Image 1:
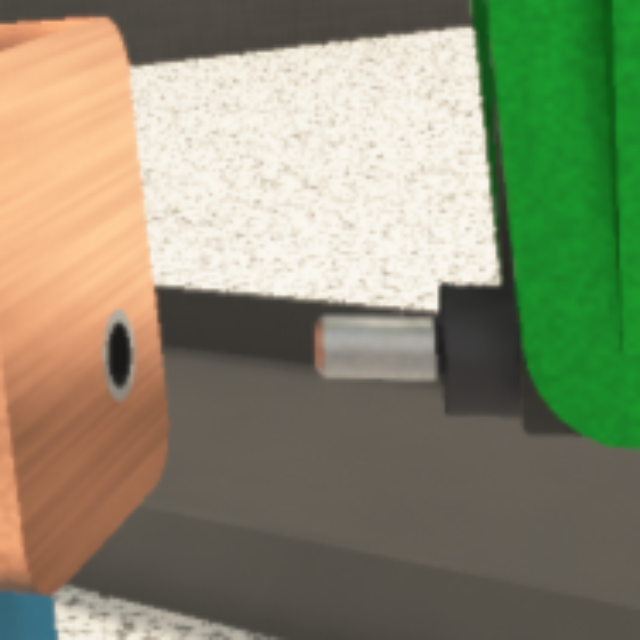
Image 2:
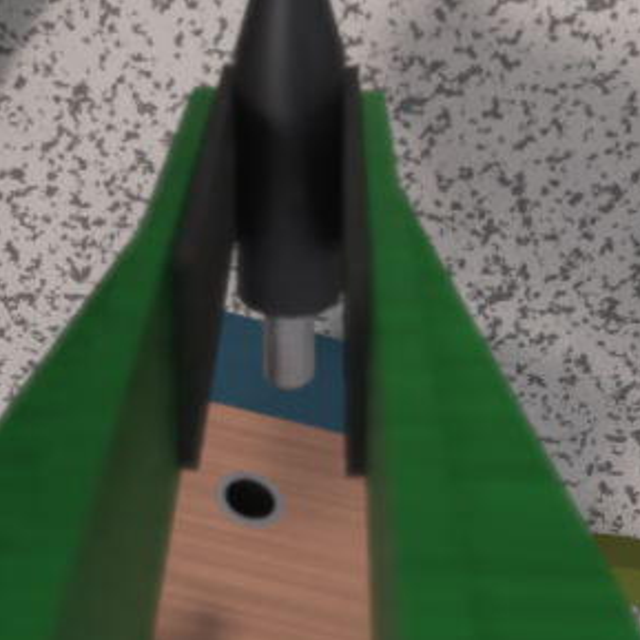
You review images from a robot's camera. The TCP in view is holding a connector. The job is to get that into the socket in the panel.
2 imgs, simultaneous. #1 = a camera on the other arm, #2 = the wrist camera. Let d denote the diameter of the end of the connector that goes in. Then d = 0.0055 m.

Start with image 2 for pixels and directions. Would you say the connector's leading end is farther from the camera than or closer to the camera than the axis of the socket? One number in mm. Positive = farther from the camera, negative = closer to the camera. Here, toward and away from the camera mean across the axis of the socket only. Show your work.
Image 2: tip at [288, 378], socket at [249, 499]
Image 1: tip at [314, 345], socket at [119, 354]
Let g be the gap along the axis, d the offset away from image 2's camera, and s the offset to the right in image 2
s ≈ 0.2 mm
In image 2 it looks 12.8 mm out along the axis: 0.73 g + 0.69 d = 12.8
In image 1 it looks -1.2 mm across the axis (down is positive): 0.99 d + 0.15 s = -1.2
Solving: g = 18.7 mm, d = -1.2 mm
Answer: -1.2
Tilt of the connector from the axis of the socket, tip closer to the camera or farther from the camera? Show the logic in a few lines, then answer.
If it were straight, the connector would be seen about 52° from end-on
It's seen about 55° from end-on
Its back end leans 55 - 52 = 3° farther from the camera, so its tip points closer to the camera
Answer: closer
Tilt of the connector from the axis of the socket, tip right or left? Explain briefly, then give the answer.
Tip at [288, 378]
30 mm back along its center line: [289, 124]
If it were straight, that would be at [360, 143]
The difference has a component of 74.2 px left
At about 9.94 px/mm, that's 74.2 / 9.94 = 7.5 mm
Its back end leans asin(7.5 / 30) = 14° that way, so its tip points right
Answer: right
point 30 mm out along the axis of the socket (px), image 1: [445, 362]
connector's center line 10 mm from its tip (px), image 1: [431, 348]
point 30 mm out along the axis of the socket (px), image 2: [313, 288]
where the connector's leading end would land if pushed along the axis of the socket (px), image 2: [249, 507]
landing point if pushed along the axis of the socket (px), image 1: [117, 341]
